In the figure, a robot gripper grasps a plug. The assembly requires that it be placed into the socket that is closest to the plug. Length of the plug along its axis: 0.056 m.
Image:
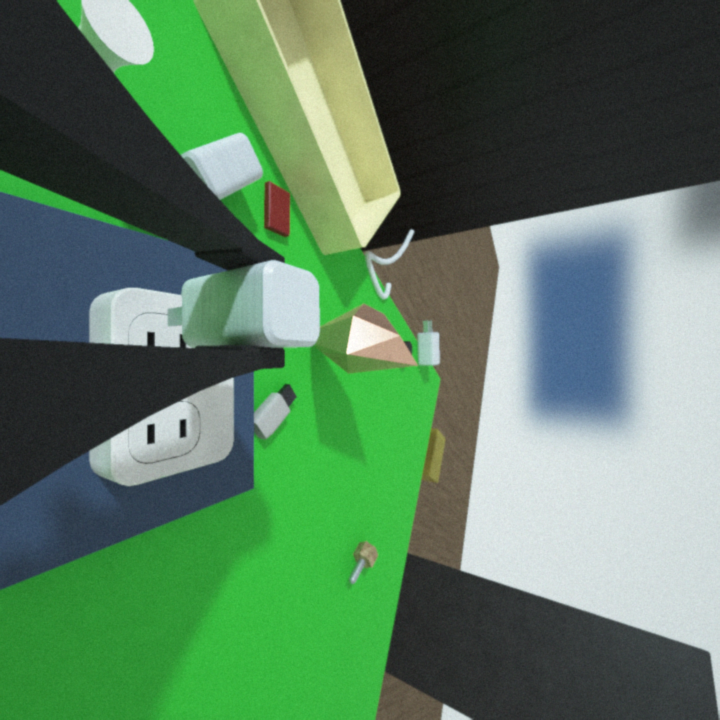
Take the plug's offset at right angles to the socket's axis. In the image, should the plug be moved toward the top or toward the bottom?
Bottom
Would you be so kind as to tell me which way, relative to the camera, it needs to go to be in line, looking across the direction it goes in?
Away from the camera
